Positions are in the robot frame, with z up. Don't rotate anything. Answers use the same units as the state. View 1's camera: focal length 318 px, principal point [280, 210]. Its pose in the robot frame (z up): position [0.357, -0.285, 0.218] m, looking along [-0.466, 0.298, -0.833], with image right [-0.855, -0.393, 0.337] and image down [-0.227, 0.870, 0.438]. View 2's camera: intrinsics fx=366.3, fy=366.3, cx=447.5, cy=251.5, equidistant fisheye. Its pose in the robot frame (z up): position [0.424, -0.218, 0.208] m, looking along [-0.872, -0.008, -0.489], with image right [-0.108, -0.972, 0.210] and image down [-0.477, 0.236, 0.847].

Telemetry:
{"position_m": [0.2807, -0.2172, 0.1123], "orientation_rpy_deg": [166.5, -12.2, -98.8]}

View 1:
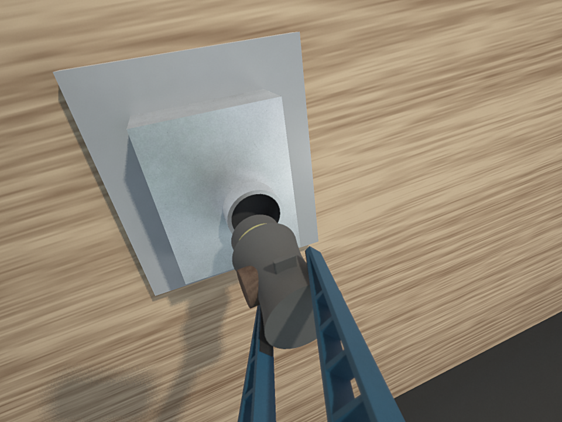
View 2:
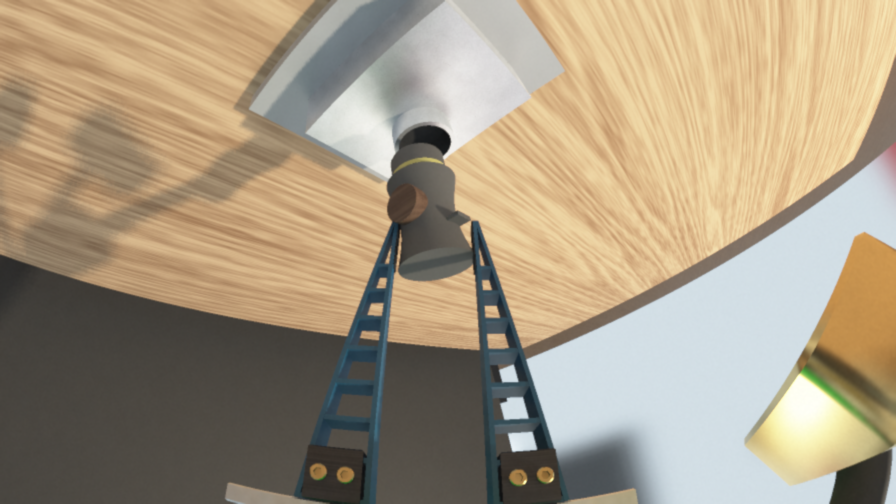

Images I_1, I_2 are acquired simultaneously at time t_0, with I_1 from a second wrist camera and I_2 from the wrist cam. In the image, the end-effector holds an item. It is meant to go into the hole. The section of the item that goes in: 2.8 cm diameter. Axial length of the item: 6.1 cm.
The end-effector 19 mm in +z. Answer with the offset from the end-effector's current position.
[0.0000, 0.0000, 0.0190]
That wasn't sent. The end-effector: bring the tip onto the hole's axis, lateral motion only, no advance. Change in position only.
[-0.0017, -0.0064, 0.0000]
